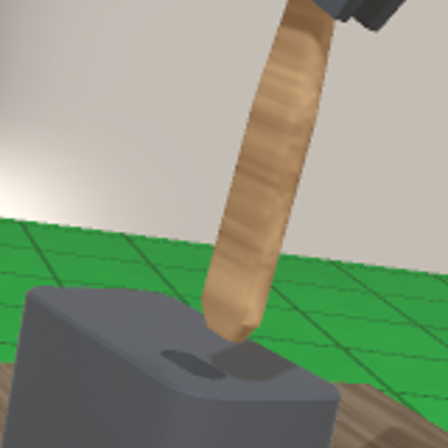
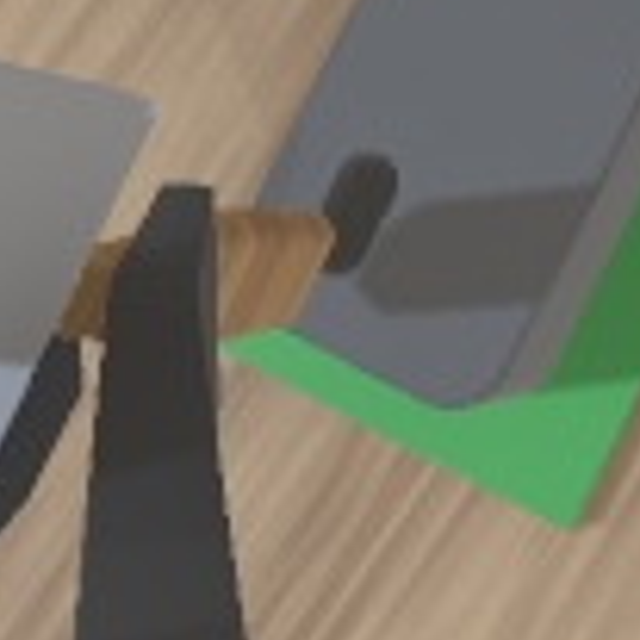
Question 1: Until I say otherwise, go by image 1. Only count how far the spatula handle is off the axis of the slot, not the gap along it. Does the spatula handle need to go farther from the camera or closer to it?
Farther from the camera, by 6 mm.
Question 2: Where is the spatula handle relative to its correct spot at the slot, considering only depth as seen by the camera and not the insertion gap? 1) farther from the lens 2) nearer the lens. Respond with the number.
2
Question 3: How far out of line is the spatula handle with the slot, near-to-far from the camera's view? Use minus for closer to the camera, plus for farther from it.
-6 mm
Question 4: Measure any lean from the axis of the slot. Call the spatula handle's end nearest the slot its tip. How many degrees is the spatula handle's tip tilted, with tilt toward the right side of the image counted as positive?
-4°
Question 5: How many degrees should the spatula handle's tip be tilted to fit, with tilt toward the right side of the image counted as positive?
4°
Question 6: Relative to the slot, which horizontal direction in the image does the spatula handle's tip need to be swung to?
Right
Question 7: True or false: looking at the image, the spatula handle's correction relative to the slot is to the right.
False
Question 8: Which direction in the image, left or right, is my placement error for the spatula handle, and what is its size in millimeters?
Right, 4 mm
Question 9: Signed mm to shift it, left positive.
4 mm
